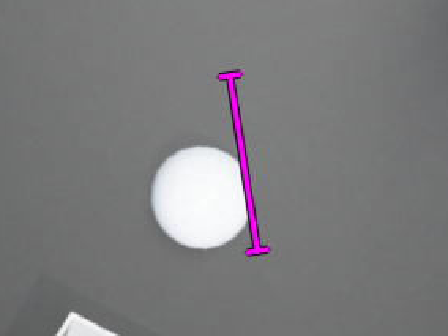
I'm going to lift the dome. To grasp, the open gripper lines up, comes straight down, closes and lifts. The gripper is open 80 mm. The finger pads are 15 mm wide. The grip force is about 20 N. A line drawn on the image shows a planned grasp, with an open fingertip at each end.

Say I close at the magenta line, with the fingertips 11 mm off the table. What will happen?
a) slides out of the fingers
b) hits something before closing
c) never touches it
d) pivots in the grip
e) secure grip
a
